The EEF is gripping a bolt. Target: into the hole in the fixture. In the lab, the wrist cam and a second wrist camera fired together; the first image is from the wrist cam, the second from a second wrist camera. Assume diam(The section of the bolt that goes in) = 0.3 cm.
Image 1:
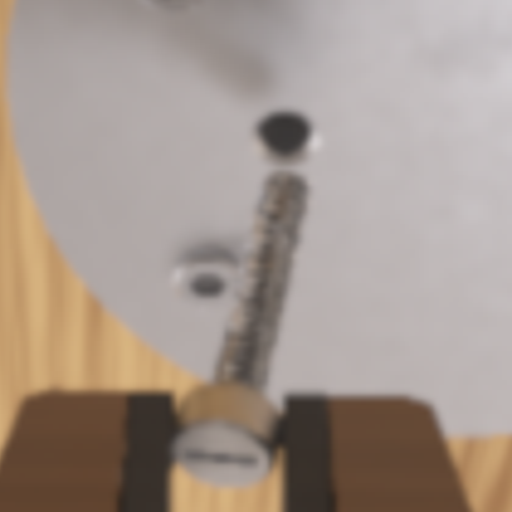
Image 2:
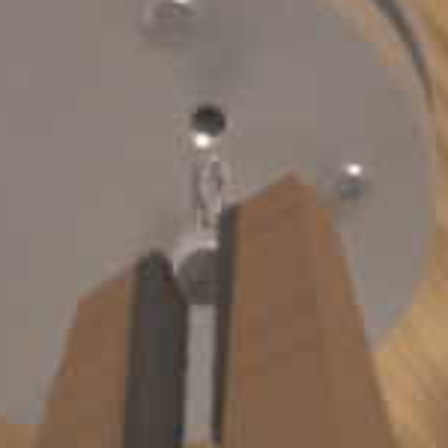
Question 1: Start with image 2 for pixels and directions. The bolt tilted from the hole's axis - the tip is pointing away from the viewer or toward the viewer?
away
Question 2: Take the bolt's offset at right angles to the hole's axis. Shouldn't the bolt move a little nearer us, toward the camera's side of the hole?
Yes
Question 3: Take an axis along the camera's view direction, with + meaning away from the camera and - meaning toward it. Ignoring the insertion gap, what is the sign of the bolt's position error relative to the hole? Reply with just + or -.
+
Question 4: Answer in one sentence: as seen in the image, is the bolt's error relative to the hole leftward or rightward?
Its error is rightward.
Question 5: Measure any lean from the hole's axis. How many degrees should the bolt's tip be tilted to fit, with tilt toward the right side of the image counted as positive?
3°
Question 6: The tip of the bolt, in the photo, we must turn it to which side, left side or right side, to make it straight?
right
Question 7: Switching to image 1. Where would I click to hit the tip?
(287, 186)
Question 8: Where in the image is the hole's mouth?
(285, 138)
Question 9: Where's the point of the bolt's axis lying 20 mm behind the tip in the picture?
(222, 450)
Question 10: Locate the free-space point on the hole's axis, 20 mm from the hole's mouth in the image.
(288, 366)
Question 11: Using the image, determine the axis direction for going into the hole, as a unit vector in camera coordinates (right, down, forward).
[0.00, -0.76, 0.65]
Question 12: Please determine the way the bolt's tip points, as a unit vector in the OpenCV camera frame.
[0.18, -0.80, 0.58]
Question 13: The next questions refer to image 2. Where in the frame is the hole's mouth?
(208, 125)
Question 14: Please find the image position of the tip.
(209, 171)
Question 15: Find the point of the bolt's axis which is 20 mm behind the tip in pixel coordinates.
(209, 274)
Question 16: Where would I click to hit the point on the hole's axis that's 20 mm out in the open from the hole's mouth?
(186, 258)
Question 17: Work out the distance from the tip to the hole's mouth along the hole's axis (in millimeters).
6.0 mm
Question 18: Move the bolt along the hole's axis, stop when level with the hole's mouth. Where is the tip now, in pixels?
(215, 133)
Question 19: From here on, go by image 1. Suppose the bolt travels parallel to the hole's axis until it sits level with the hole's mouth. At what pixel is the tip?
(286, 124)
